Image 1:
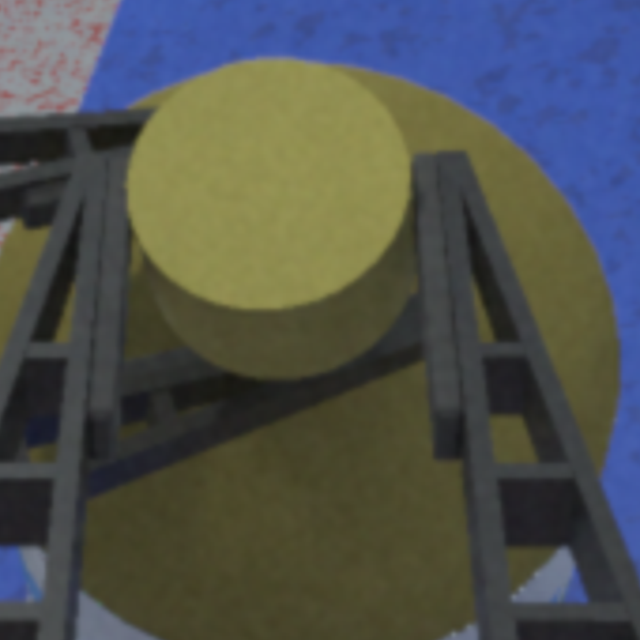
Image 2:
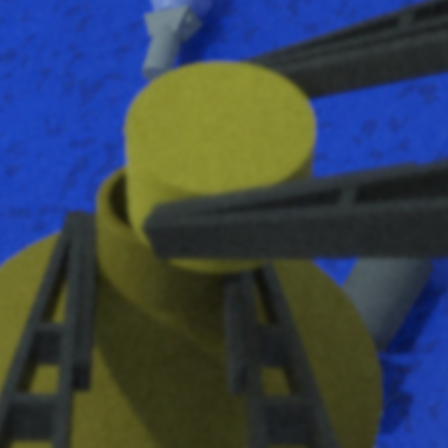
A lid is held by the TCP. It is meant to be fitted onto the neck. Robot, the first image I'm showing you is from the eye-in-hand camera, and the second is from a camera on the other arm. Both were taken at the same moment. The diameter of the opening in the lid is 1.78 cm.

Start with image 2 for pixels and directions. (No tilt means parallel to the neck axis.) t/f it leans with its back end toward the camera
true
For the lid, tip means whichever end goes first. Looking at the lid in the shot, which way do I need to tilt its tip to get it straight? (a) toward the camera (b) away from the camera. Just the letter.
a
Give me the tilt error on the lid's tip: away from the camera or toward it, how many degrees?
Away from the camera, 5.0°
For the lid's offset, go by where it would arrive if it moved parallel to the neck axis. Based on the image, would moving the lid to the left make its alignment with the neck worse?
No
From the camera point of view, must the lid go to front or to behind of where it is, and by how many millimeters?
To behind, 3.4 mm
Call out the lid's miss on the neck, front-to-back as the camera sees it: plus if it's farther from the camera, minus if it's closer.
-3.4 mm
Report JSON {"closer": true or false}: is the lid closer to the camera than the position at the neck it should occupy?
{"closer": true}
